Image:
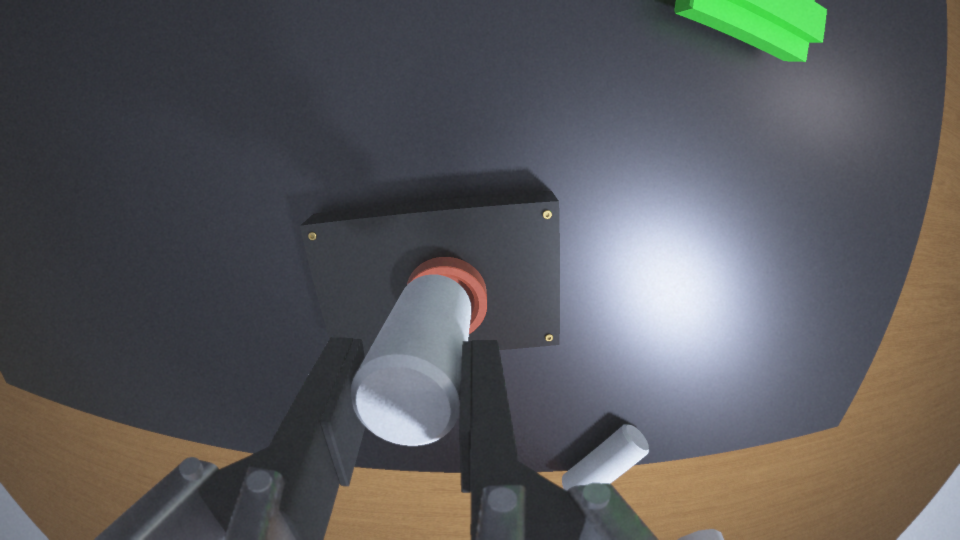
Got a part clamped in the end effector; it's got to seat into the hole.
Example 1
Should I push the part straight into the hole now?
No. Swing the part's tail end 3.3° to the right and 7.2° away from the viewer, pivoting on its tip. Shift the part 3.6 mm to the right and 17.1 mm away from the viewer. Then guide it straight in.
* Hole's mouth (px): [444, 305]
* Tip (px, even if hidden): [435, 307]
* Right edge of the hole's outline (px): [474, 309]
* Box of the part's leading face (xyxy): [405, 278, 465, 334]
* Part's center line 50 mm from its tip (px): [411, 379]
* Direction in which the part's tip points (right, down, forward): [0.04, -0.29, 0.96]
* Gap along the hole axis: 32.7 mm
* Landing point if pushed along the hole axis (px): [441, 269]
